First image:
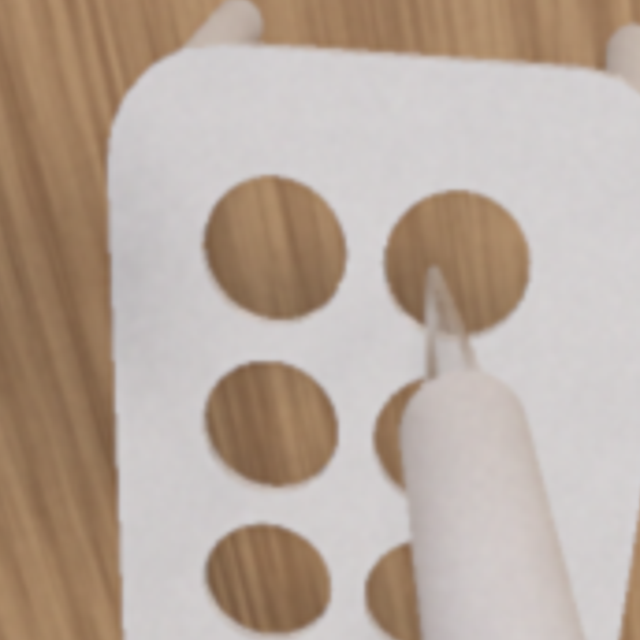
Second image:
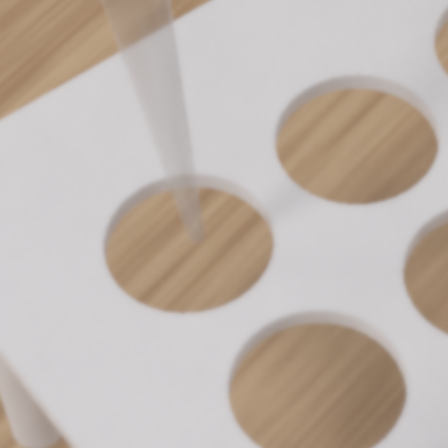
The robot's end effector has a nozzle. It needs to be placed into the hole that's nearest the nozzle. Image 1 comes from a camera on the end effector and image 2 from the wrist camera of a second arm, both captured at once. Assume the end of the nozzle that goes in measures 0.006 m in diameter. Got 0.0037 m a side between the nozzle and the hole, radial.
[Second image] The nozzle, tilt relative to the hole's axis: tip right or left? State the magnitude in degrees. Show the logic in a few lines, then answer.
Tip at (196, 237)
20 mm back along its center line: (145, 37)
If it were straight, that would be at (172, 60)
The difference has a component of 23.7 px left
At about 14.95 px/mm, that's 23.7 / 14.95 = 1.6 mm
Its tail end leans asin(1.6 / 20) = 5° that way, so its tip points right
Answer: 5° right
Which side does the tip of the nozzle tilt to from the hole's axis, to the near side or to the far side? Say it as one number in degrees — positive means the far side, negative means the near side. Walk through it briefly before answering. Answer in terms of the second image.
If it were straight, the nozzle would be seen about 36° from end-on
It's seen about 44° from end-on
Its tail end leans 44 - 36 = 8° to the far side, so its tip points to the near side
Answer: -8
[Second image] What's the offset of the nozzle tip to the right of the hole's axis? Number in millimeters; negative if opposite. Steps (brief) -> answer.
Tip at (196, 237), hole at (189, 242)
Gap along the axis ≈ 2.8 mm
Pushed straight in, it lands at (199, 258)
Its miss has a component of 8.2 px right
Scale that way ≈ 12.95 px/mm
Offset = 8.2 / 12.95 = 0.6 mm
Answer: 0.6
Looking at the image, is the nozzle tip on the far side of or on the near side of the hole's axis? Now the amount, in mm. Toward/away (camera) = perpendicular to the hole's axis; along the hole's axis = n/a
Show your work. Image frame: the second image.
The second image: tip at (196, 237), hole at (189, 242)
The first image: tip at (433, 273), hole at (456, 267)
Let g be the gap along the axis, d the offset away from the second image's camera, and s the offset to the right in the second image
s ≈ 0.6 mm
In the second image it looks 0.3 mm out along the axis: 0.59 g + 0.81 d = 0.3
In the first image it looks -1.8 mm across the axis (right is positive): 0.94 d - 0.33 s = -1.8
Solving: g = 2.8 mm, d = -1.7 mm
Answer: 1.7 mm to the near side
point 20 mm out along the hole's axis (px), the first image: (436, 346)
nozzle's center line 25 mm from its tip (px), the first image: (453, 376)
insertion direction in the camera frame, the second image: [0.02, 0.53, 0.85]
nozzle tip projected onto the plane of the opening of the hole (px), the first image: (436, 263)
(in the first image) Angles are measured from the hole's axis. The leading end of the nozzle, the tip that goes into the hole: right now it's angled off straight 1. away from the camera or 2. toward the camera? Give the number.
1
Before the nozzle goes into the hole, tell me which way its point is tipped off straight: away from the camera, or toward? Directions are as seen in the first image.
Away
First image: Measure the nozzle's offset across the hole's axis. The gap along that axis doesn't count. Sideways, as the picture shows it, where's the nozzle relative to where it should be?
Too far left
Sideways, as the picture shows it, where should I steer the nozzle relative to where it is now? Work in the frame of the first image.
Further right
